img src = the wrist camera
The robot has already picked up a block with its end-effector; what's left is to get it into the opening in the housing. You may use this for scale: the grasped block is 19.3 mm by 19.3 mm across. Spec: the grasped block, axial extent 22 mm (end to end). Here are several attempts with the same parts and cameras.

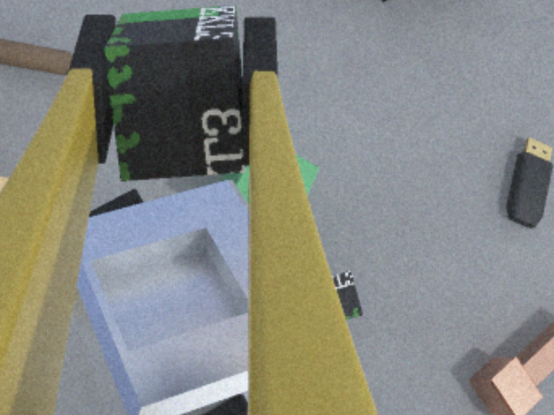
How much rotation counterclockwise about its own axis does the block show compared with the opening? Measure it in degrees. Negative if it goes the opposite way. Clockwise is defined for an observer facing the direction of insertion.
-23.9
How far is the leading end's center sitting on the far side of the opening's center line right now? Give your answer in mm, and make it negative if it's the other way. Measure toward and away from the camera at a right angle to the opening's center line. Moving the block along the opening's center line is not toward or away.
-3.7
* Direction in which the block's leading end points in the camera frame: [0.08, 0.97, 0.23]

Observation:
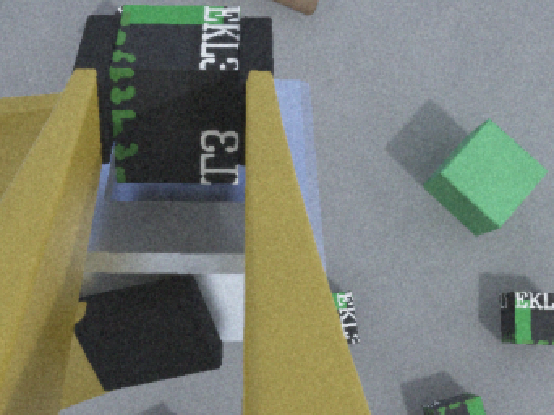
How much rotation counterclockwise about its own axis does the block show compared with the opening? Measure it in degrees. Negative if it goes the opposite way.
0.0
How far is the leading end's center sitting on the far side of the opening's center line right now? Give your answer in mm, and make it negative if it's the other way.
0.0
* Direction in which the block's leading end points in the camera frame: [-0.02, 0.88, 0.48]

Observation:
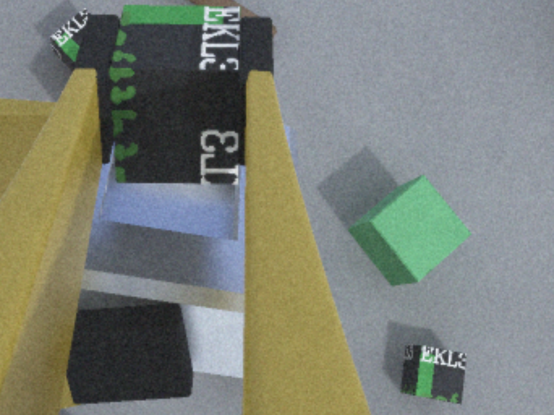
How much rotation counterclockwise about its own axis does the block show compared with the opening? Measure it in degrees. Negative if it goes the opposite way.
0.8
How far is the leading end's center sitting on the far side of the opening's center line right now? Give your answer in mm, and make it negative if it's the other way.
-2.7
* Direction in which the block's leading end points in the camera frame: [-0.02, 0.88, 0.48]

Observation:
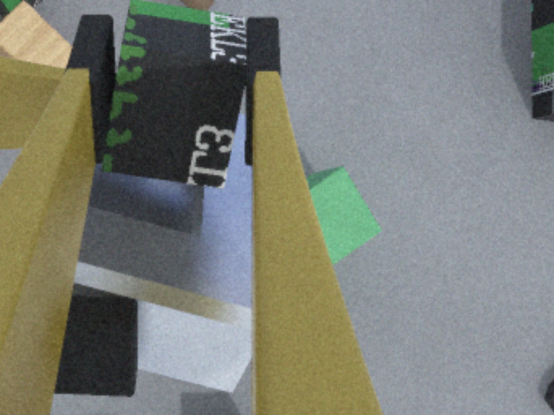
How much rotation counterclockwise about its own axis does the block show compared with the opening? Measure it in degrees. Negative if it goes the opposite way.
0.0
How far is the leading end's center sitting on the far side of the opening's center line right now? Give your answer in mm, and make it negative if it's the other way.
2.9
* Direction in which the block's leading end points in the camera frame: [-0.19, 0.92, 0.33]
